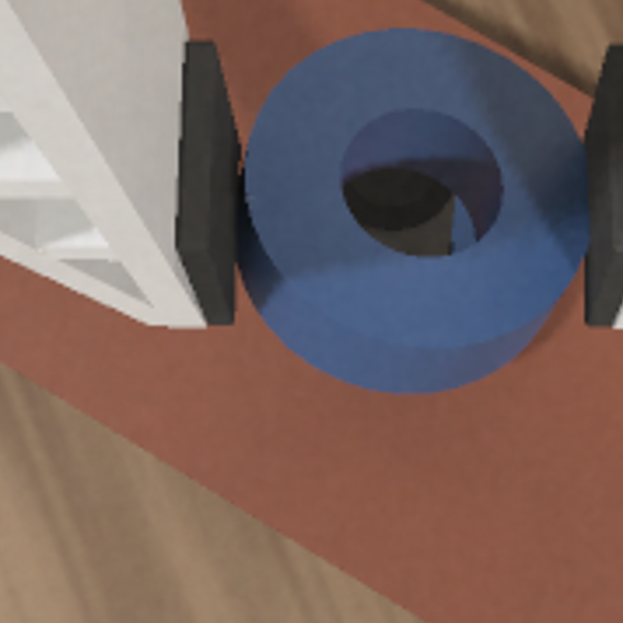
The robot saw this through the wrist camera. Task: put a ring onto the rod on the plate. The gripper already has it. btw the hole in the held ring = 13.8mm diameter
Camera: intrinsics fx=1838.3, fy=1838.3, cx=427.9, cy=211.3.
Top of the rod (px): x=392, y=161
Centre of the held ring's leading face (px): x=399, y=237
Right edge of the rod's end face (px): x=439, y=161
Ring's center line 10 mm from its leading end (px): x=420, y=187
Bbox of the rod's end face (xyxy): [346, 116, 439, 206]
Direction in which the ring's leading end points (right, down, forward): [-0.19, 0.43, 0.88]
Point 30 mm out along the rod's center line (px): x=389, y=71
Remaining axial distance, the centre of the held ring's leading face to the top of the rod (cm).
Can't tell exactly from nearly end-on: roughly 0.7 to 2.6 cm. A side view would help.
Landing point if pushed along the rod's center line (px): x=400, y=264
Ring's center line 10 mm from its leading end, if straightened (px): x=398, y=213
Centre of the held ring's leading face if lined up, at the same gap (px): x=391, y=126
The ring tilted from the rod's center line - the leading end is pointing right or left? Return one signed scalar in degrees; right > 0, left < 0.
-10
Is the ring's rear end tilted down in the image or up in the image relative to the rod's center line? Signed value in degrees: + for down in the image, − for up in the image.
-13
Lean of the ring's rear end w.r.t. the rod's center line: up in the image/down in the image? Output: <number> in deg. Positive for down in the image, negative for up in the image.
-13
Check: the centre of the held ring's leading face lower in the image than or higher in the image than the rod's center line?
Lower
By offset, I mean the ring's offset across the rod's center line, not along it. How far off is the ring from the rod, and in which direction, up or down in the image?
10 mm down
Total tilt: 17°
